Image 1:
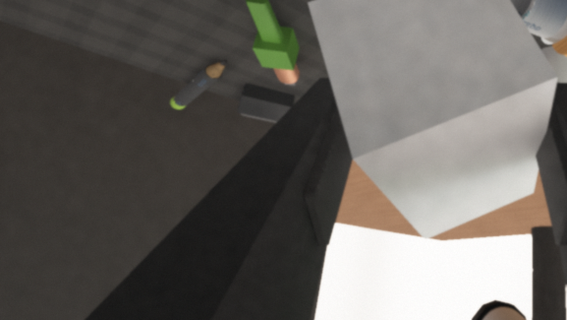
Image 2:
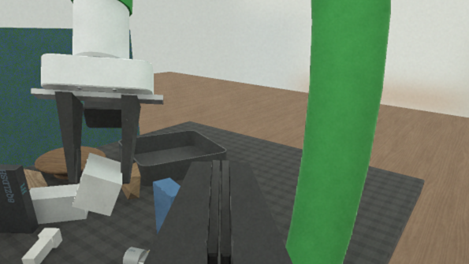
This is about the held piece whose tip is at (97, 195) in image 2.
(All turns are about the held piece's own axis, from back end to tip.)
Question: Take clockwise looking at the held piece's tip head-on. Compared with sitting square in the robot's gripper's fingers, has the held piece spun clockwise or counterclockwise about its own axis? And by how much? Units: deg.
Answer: Clockwise, 22°

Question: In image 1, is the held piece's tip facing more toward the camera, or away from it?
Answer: Away
